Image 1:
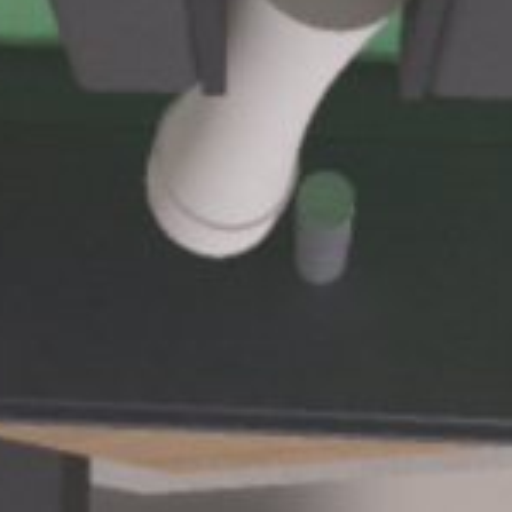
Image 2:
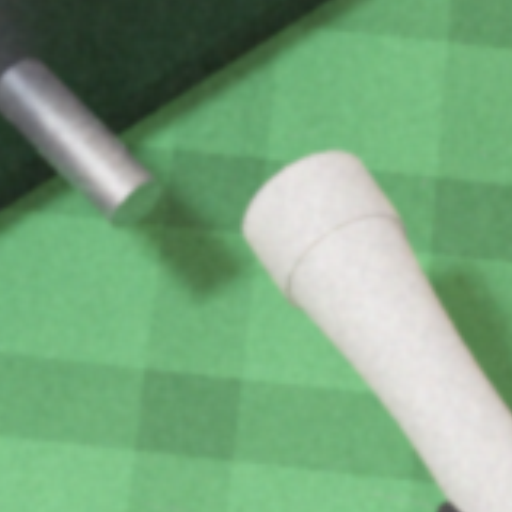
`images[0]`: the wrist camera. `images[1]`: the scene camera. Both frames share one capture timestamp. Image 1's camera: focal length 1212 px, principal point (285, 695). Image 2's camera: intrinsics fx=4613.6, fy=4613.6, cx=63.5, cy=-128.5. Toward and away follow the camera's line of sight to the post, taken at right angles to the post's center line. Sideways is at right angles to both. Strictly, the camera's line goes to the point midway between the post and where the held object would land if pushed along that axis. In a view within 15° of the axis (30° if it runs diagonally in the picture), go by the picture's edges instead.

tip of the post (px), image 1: (325, 200)
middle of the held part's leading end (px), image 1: (213, 186)
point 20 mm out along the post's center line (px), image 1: (331, 146)
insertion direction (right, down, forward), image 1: [-0.01, -0.03, 1.00]
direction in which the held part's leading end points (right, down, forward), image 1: [-0.20, -0.08, 0.98]
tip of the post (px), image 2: (136, 204)
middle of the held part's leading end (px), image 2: (303, 200)
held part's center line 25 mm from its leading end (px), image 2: (392, 328)
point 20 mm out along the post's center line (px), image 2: (227, 297)
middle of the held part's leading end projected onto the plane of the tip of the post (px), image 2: (227, 125)
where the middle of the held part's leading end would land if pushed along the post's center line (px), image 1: (219, 227)
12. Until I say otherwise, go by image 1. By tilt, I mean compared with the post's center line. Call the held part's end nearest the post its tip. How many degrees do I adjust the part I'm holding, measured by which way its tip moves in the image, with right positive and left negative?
11°
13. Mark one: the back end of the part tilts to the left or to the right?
right
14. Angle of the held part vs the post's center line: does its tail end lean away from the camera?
no
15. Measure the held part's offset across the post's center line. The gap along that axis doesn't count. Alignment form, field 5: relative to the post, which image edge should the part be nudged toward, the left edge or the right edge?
Right edge
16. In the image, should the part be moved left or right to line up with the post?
Right
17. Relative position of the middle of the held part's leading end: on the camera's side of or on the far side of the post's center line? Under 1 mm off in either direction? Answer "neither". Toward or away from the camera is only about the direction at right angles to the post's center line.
camera's side
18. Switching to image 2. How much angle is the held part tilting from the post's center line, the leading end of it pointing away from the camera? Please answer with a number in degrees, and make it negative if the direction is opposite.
8
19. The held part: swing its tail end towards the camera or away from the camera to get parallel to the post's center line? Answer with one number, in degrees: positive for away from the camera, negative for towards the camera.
8
